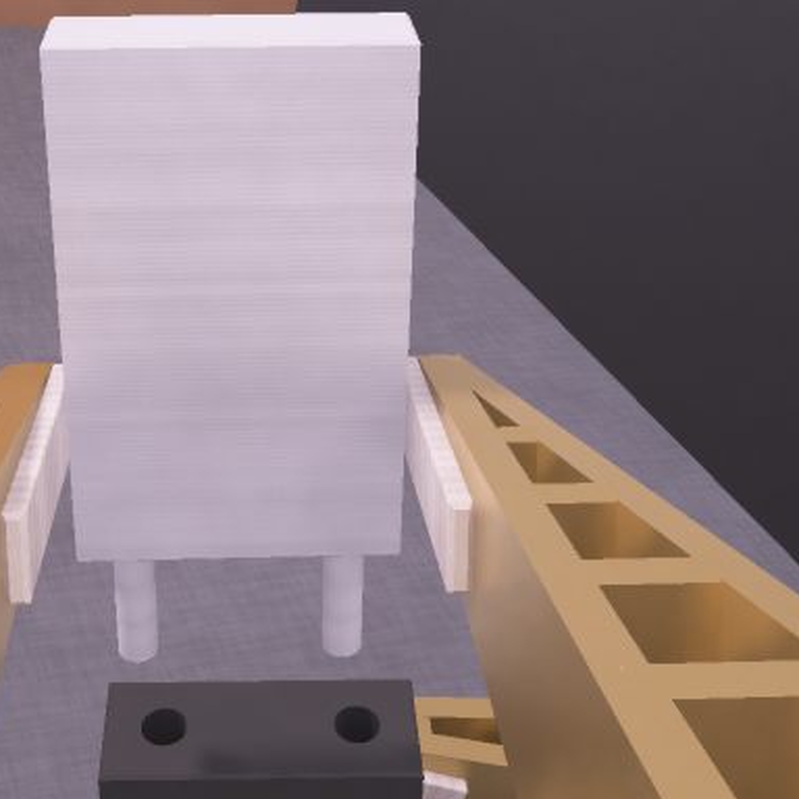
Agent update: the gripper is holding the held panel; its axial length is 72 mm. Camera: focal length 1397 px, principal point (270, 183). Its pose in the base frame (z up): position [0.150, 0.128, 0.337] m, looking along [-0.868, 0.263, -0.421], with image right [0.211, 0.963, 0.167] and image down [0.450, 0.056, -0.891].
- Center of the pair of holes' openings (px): (260, 725)
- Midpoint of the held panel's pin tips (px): (240, 649)
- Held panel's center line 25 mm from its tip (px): (237, 462)
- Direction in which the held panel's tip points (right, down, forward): [0.00, 0.92, 0.40]
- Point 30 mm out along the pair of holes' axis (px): (259, 527)

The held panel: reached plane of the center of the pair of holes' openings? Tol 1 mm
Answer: No
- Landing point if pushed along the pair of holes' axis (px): (241, 737)

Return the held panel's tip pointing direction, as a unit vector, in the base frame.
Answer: [0.07, 0.16, -0.98]

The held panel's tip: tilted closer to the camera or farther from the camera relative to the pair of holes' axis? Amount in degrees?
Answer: 4° closer

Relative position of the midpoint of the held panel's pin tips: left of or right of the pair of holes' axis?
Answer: Left

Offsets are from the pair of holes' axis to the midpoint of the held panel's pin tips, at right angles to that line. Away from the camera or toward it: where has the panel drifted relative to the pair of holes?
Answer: Toward it

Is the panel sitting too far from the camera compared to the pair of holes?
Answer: No

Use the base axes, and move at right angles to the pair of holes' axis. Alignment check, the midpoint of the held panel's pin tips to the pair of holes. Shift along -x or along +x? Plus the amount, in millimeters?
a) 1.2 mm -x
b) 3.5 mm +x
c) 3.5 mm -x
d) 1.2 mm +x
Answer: a

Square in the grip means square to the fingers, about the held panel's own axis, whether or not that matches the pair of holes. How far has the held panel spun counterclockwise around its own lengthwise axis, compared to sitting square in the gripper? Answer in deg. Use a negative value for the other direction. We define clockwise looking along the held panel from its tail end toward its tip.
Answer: 0

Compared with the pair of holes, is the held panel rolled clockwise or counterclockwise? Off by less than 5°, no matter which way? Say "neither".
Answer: neither
